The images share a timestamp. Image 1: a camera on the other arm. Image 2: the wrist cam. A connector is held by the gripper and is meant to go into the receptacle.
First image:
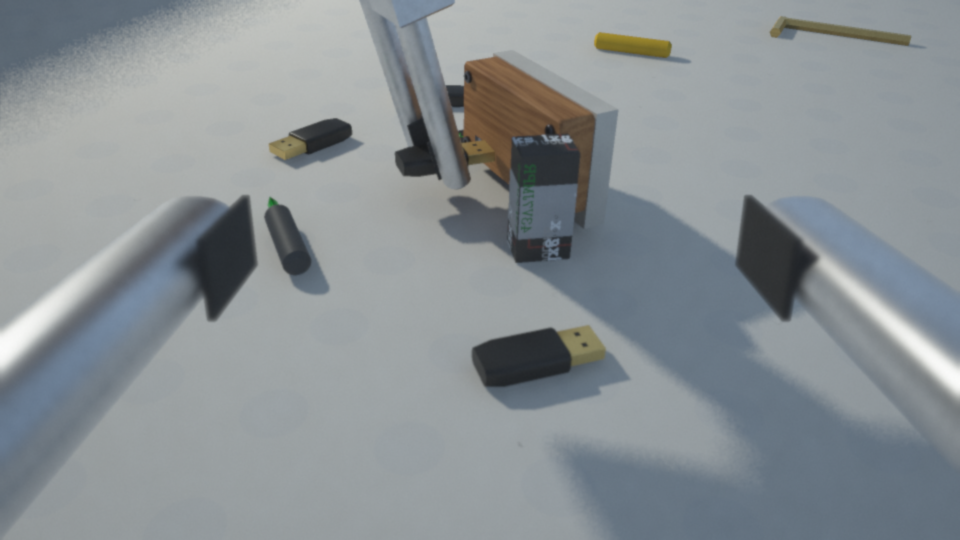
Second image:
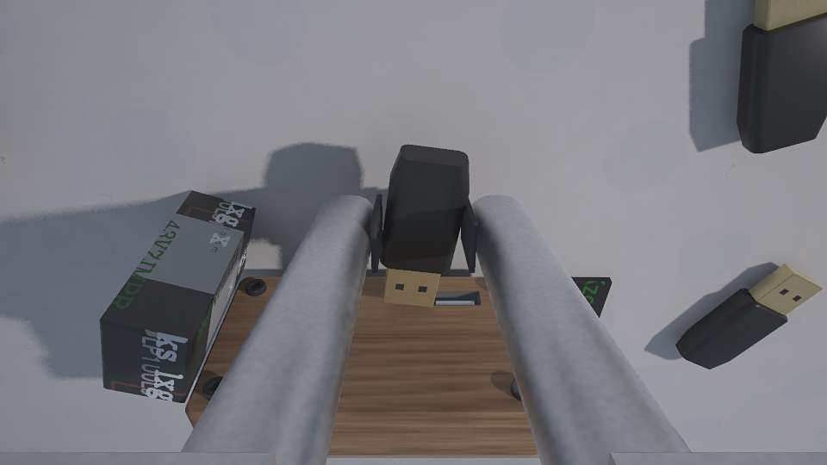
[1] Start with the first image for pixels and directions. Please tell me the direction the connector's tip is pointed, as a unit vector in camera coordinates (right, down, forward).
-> [0.93, -0.18, 0.32]
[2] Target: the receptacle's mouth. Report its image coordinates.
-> (482, 145)
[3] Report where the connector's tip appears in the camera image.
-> (489, 150)
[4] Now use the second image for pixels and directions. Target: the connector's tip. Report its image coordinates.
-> (407, 298)
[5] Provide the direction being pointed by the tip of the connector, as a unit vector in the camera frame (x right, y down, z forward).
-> [-0.14, 0.79, 0.60]
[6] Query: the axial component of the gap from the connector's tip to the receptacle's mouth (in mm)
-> 2.9 mm
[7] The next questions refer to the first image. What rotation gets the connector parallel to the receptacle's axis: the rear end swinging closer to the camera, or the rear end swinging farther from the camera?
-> closer
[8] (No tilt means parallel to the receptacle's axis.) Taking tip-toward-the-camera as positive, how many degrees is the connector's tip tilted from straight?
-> 7 degrees
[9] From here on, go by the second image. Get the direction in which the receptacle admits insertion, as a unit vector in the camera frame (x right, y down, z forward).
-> [0.00, 0.80, 0.60]
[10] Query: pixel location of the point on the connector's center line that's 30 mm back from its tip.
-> (427, 193)
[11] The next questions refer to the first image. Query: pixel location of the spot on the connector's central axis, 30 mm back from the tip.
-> (420, 160)
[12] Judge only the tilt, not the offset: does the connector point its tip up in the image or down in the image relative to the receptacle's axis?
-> down
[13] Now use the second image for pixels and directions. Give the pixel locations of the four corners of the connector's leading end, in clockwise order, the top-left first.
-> (383, 289), (432, 294), (433, 308), (382, 302)
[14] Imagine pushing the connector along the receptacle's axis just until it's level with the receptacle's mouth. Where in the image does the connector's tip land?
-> (408, 307)
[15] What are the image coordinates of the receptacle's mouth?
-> (455, 298)
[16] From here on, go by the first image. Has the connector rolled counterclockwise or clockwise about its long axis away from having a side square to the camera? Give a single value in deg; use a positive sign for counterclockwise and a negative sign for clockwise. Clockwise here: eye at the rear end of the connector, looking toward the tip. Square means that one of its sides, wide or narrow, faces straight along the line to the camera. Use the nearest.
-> -27
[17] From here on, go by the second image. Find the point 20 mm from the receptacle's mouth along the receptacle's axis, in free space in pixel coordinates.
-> (459, 233)
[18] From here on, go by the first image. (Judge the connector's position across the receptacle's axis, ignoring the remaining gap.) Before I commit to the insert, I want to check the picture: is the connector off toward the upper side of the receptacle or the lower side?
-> It's off toward the lower side in the picture.
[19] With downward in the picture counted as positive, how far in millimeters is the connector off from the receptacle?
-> +2.8 mm
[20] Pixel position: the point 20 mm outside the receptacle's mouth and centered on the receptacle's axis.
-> (440, 154)
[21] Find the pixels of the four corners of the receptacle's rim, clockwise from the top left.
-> (475, 134), (489, 145), (489, 156), (474, 145)
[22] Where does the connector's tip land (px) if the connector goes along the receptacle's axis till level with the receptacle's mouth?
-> (495, 149)
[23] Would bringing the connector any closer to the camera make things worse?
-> Yes
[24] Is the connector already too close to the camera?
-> Yes
